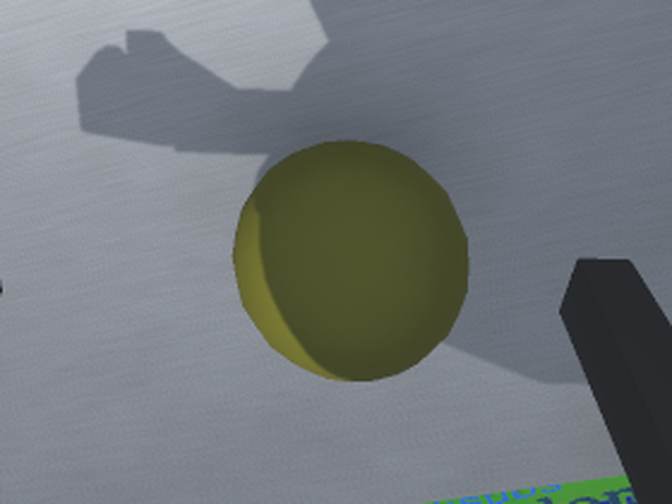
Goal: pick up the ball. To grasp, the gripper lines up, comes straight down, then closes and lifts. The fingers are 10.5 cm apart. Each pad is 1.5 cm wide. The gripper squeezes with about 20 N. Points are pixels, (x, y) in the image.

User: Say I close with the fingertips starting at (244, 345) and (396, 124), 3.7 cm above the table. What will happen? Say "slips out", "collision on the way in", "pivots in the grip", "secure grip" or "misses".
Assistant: secure grip
